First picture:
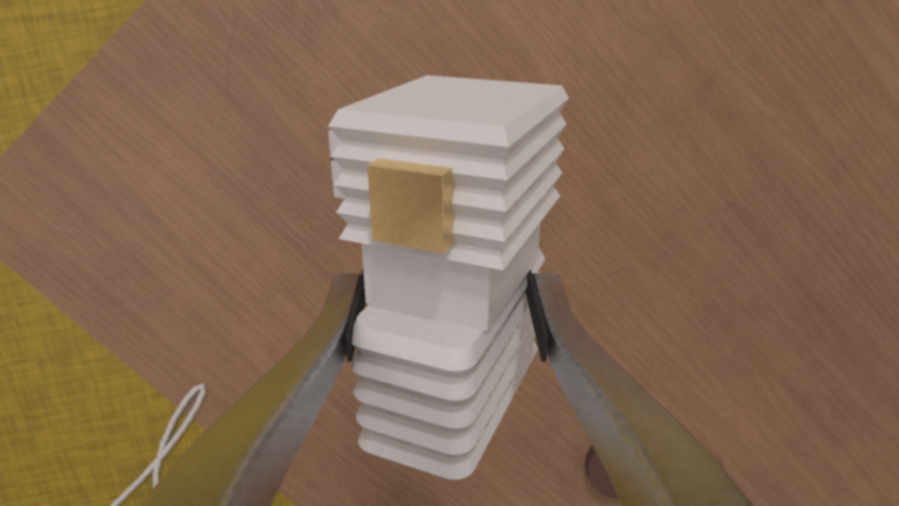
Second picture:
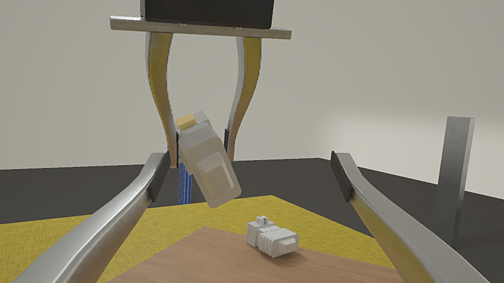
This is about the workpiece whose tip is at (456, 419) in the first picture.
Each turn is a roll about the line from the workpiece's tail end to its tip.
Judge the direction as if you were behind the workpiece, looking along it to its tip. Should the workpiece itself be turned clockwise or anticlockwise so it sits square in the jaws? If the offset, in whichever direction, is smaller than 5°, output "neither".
anticlockwise
